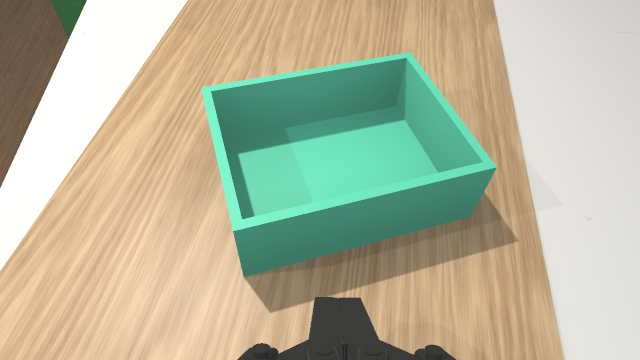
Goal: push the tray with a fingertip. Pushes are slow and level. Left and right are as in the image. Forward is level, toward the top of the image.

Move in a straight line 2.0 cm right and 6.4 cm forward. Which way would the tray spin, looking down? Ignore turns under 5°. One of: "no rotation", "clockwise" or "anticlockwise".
anticlockwise

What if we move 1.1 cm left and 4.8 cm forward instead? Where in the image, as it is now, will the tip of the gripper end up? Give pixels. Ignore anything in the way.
(306, 201)

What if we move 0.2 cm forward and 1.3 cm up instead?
(339, 298)

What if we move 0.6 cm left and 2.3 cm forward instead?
(318, 258)
